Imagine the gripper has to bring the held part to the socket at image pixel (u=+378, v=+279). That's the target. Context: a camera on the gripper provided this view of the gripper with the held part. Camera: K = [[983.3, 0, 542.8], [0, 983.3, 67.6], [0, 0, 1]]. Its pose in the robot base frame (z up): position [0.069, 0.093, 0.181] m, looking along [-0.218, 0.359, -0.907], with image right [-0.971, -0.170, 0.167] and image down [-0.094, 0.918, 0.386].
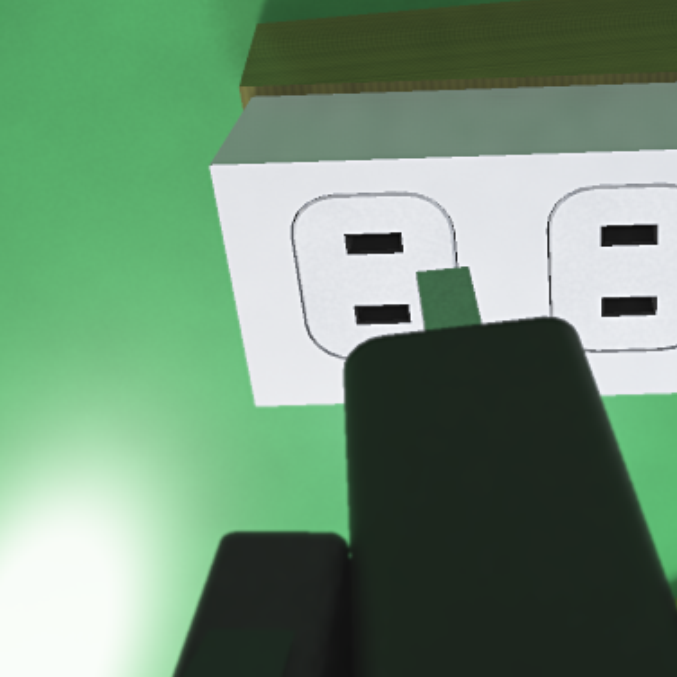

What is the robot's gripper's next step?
Tilt the held part's rear end 12 degrees left, pivoting on its tip. Twist it 3 degrees counterclockwise, as seen from its rear end. Move the held part 9.4 mm left and 14.0 mm away from the camera. Then push it straight in.
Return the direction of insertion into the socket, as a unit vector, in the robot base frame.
[-0.16, -0.03, -0.99]
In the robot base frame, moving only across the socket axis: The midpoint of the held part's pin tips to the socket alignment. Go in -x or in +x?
+x
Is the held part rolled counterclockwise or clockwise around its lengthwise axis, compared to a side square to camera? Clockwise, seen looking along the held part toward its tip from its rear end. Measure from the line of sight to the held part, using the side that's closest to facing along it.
Clockwise
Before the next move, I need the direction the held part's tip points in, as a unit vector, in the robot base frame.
[0.05, -0.03, -1.00]
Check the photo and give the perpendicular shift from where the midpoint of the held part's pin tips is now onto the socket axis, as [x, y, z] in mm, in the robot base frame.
[9.8, 13.6, -2.0]
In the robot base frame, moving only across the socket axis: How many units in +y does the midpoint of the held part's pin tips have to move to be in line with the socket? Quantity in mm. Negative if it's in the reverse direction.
13.6
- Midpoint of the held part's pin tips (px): (443, 314)
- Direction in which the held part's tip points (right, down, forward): [-0.21, -0.42, 0.88]
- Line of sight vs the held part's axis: 39 degrees
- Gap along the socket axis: 23.7 mm
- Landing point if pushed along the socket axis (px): (457, 211)
